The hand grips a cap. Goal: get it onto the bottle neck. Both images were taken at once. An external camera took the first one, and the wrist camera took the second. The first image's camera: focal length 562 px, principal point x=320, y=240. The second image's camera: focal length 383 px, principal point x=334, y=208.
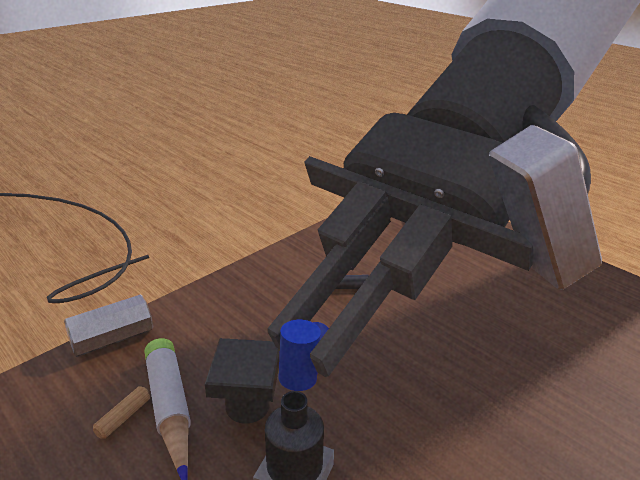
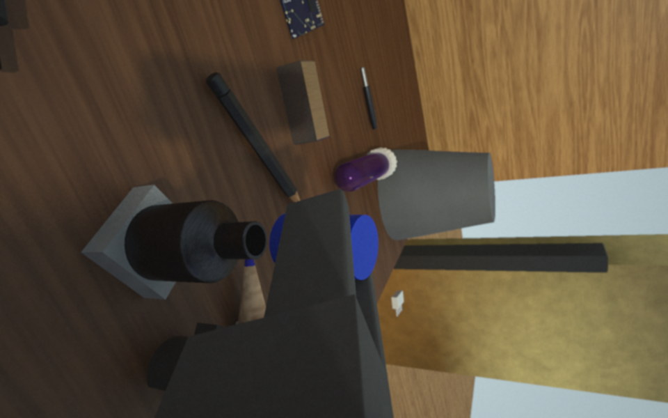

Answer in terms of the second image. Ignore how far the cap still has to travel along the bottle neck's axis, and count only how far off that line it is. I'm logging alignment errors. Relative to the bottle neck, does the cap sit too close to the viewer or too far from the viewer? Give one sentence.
It sits too close to the viewer.
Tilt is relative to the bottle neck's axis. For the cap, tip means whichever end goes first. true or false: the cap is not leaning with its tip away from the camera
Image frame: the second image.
false
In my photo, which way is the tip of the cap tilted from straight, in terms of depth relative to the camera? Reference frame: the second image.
Away from the camera
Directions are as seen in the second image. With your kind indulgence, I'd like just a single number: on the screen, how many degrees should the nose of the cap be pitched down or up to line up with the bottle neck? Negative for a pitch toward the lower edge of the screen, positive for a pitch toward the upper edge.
-4.5°
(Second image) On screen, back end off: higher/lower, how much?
Lower, 4.5°
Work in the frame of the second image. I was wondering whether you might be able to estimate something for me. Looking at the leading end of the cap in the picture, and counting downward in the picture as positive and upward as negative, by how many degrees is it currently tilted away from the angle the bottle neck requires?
-4.5°
